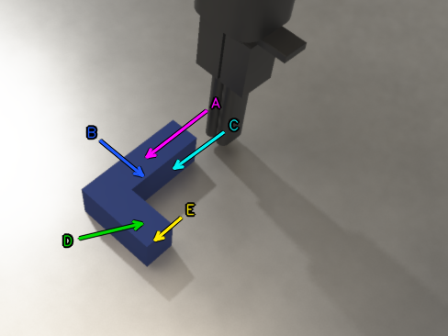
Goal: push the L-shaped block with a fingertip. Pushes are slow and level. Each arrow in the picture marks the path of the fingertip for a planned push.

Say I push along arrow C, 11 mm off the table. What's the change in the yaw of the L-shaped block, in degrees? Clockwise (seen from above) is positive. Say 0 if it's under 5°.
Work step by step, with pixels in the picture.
The push goes from (223, 132) to (174, 168).
In the picture, it goes mostly left.
The center of mass is at (140, 190).
The push's line passes through the center of mass.
Pushing left, through the center of mass, slides it with almost no turn.
Answer: 0
